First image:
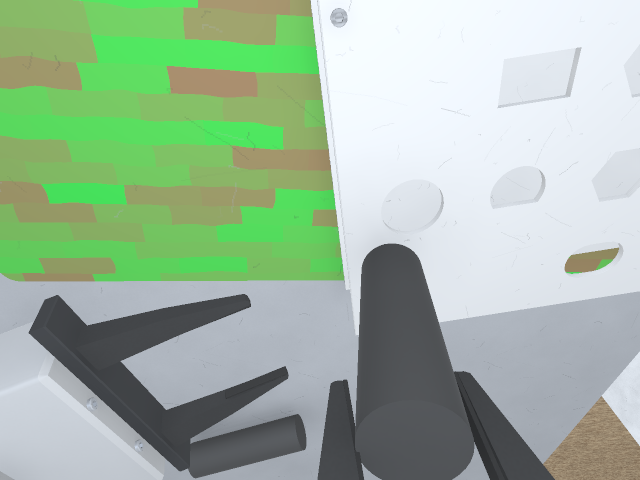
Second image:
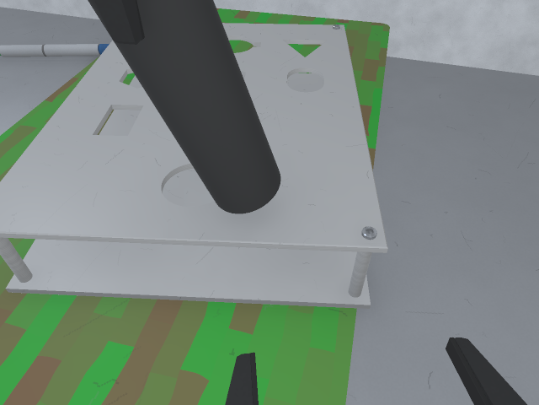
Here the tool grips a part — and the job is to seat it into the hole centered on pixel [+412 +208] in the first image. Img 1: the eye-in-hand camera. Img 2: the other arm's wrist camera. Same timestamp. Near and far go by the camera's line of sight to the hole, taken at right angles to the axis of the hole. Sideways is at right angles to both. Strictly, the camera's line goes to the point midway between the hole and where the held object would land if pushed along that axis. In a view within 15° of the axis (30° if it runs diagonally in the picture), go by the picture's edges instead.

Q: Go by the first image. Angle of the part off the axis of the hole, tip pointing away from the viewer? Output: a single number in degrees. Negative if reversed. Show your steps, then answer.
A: Tip at [391, 271]
50 mm back along its center line: [401, 348]
If it were straight, that would be at [431, 378]
The difference has a component of 32.1 px toward the viewer
At about 2.19 px/mm, that's 32.1 / 2.19 = 14.7 mm
Its rear end leans asin(14.7 / 50) = 17° that way, so its tip points away from the viewer
Answer: 17
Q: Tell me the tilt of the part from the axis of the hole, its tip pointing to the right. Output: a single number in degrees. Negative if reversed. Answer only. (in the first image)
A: 4
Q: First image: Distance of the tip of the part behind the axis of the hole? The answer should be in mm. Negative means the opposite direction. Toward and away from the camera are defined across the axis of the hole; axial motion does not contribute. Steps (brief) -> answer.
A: The first image: tip at [391, 271], hole at [412, 208]
The second image: tip at [246, 184], hole at [194, 183]
Let g be the gap along the axis, d the offset away from the first image's camera, and s the offset to the right in the first image
s ≈ -17.5 mm
In the first image it looks 17.9 mm out along the axis: 0.57 g + 0.82 d + 0.08 s = 17.9
In the second image it looks -3.0 mm out along the axis: 0.76 g + 0.02 d + 0.65 s = -3.0
Solving: g = 10.6 mm, d = 16.2 mm
Answer: 16.2
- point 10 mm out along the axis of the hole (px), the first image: [420, 221]
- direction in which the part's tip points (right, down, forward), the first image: [0.11, -0.36, 0.93]
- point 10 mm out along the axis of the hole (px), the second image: [190, 162]
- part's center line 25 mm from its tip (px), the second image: [219, 131]
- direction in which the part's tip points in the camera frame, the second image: [0.26, 0.58, 0.77]
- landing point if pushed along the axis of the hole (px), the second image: [247, 206]
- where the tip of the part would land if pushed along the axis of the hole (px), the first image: [385, 255]
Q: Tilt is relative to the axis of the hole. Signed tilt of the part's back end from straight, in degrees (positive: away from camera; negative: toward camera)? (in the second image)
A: -6°
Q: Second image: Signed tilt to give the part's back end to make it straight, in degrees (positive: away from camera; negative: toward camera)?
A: +6°
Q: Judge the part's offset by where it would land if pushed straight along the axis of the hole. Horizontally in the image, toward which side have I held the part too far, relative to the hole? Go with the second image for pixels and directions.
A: The right.
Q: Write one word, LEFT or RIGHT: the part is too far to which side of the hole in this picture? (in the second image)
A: RIGHT
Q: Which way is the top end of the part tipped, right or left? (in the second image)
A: It's tipped left.
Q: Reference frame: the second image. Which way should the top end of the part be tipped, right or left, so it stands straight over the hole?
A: It should be tipped right.
